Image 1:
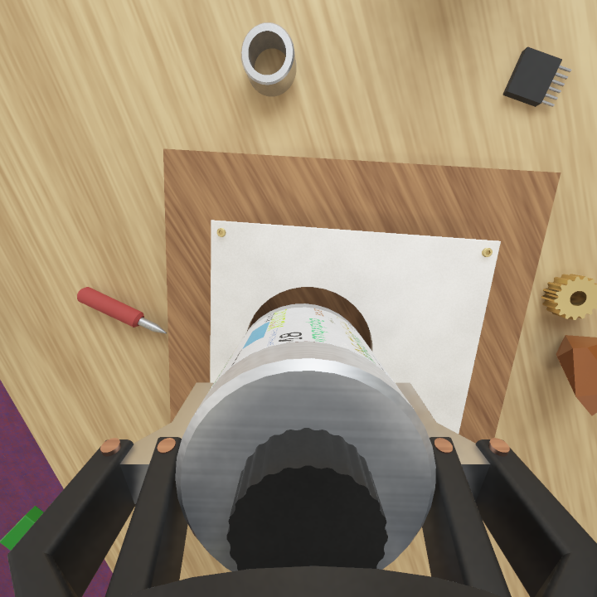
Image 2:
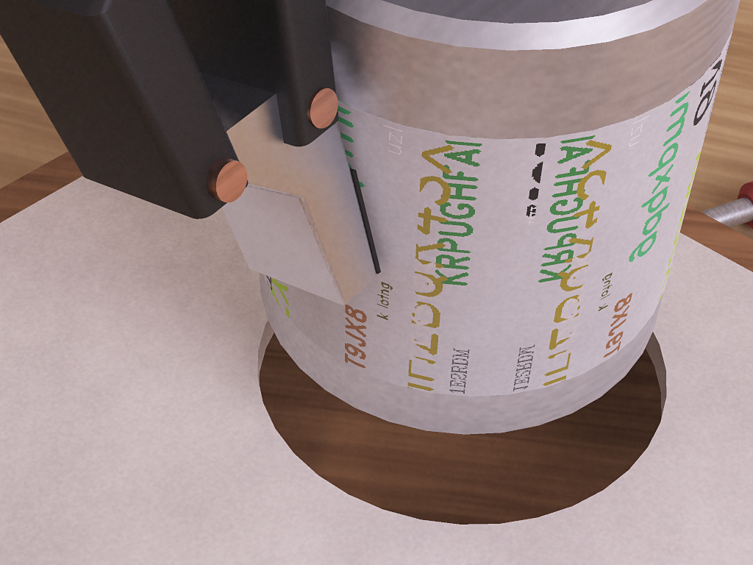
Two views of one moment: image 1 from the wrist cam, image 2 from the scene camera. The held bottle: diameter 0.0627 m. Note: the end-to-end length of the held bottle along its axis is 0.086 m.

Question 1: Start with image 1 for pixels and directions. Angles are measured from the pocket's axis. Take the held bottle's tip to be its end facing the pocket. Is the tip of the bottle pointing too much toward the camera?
No
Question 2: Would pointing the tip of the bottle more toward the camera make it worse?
No
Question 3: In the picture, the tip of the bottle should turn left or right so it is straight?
right
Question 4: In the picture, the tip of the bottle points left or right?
left
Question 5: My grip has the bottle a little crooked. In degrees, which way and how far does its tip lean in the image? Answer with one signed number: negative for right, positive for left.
4°
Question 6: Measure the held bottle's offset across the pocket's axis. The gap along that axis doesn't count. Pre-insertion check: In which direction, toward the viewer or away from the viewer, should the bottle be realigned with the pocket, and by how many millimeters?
Toward the viewer, 3.5 mm
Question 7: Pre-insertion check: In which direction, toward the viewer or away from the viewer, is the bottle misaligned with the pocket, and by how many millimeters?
Away from the viewer, 3.5 mm
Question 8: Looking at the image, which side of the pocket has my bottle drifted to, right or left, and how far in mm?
Left, 1.8 mm
